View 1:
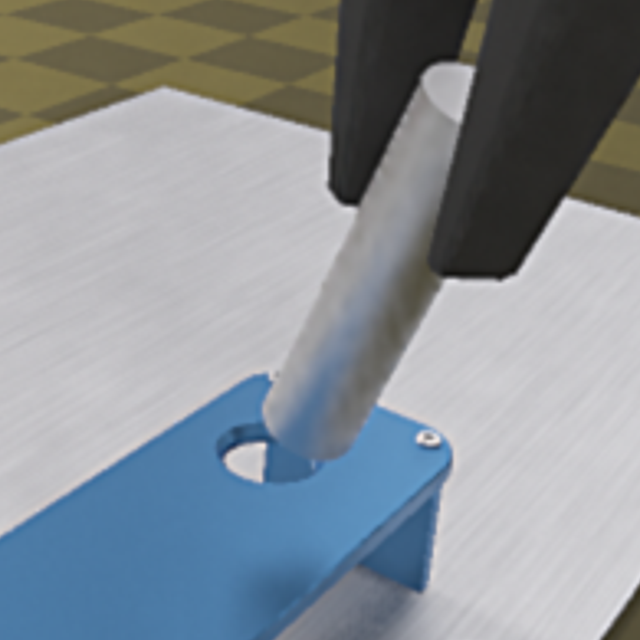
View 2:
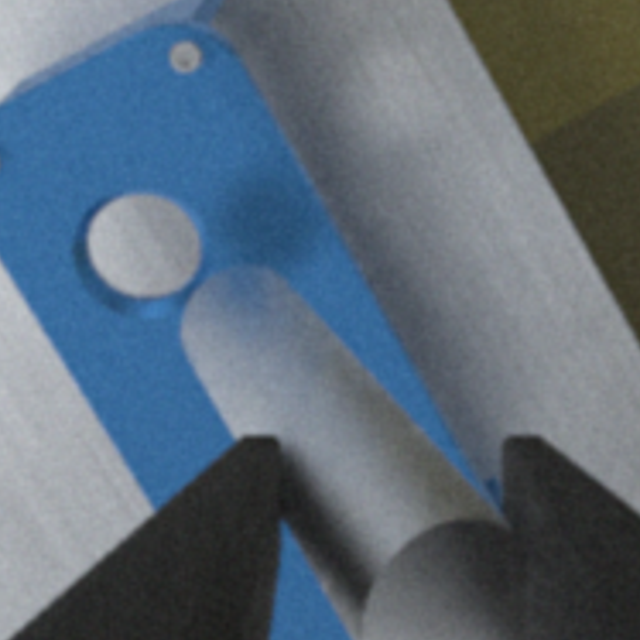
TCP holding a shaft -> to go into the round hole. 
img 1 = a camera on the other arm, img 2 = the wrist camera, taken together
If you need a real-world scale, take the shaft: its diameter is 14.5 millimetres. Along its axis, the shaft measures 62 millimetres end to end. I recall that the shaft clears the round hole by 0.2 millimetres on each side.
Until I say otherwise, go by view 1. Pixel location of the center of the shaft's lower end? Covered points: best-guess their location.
[308, 422]

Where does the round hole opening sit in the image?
[270, 451]

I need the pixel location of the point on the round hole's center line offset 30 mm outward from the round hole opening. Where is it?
[285, 285]

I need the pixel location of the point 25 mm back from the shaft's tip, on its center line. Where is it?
[369, 306]

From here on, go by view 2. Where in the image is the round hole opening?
[141, 253]

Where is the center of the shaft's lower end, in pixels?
[241, 324]

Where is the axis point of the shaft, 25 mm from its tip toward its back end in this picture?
[305, 410]

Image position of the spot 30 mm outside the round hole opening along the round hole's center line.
[90, 368]

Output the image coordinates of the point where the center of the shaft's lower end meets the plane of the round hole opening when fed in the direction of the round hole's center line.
[253, 272]

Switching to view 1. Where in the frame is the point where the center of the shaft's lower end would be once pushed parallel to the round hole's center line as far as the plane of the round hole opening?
[300, 504]

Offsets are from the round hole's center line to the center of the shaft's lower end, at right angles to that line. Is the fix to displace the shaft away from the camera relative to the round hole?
Yes

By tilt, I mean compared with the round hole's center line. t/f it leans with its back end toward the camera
true

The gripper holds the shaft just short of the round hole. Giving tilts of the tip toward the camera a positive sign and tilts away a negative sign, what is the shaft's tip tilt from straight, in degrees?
-15°

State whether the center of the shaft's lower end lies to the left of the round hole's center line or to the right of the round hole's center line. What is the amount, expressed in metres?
Right, 0.0055 m

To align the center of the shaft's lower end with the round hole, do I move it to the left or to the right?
Left

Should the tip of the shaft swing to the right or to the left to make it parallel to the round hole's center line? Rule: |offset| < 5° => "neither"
Right

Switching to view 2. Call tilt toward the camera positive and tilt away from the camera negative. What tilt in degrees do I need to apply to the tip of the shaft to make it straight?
+12°

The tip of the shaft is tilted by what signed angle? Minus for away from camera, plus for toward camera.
-12°

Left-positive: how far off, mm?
-14.6 mm
